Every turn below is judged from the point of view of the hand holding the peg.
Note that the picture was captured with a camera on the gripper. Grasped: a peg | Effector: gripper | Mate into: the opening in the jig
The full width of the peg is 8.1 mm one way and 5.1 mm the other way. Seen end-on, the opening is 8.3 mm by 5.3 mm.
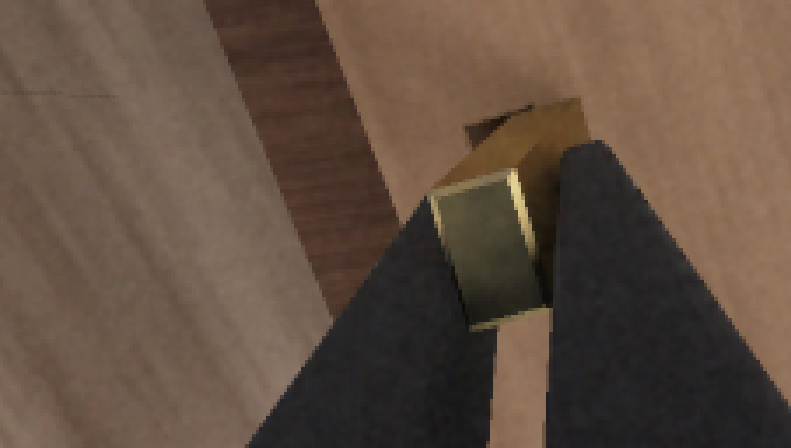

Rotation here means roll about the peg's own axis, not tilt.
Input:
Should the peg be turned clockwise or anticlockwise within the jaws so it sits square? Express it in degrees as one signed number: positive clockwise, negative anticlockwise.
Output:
0
